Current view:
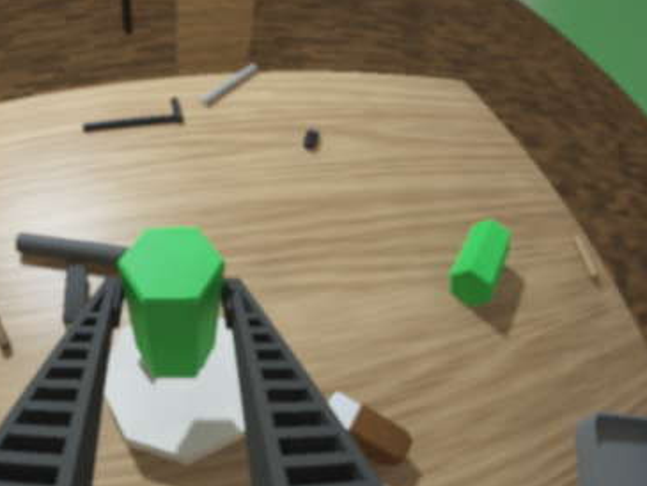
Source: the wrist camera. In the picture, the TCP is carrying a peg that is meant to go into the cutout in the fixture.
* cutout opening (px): (172, 361)
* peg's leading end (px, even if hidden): (175, 347)
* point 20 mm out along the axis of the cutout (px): (172, 343)
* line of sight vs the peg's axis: 26 degrees
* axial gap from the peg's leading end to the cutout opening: 36.0 mm
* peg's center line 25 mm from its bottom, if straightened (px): (175, 319)
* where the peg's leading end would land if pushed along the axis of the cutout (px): (175, 378)
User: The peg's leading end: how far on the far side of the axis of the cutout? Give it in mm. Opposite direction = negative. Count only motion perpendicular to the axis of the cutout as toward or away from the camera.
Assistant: -9.7
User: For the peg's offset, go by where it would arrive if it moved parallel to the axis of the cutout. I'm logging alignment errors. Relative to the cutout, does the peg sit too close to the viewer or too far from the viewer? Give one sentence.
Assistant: It sits too close to the viewer.
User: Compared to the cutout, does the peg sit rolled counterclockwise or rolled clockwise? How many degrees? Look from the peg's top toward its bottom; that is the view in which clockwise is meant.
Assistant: 5 degrees clockwise
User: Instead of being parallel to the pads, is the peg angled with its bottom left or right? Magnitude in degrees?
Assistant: 2 degrees right
